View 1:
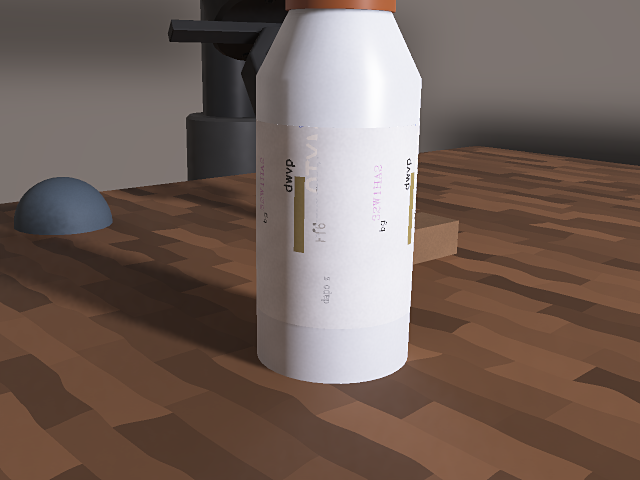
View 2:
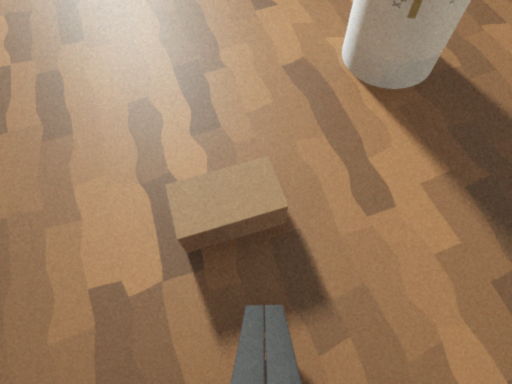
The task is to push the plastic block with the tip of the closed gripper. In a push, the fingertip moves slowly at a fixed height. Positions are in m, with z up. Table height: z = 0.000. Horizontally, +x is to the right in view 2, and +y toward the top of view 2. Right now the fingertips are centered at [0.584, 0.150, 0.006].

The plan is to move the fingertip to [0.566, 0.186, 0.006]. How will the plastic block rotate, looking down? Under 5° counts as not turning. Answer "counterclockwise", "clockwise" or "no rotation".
clockwise
